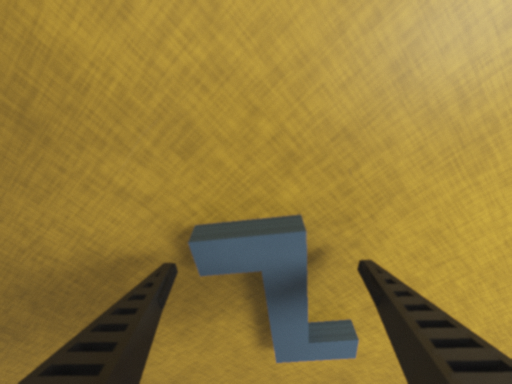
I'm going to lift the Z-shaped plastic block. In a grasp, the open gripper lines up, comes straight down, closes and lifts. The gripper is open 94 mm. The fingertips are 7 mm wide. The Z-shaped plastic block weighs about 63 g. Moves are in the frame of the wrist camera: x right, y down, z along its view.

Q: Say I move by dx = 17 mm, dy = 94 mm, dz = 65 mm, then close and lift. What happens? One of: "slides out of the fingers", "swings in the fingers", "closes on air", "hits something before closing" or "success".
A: closes on air

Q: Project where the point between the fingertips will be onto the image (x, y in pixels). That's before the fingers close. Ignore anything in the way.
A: [283, 355]

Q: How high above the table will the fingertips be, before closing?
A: 6 mm
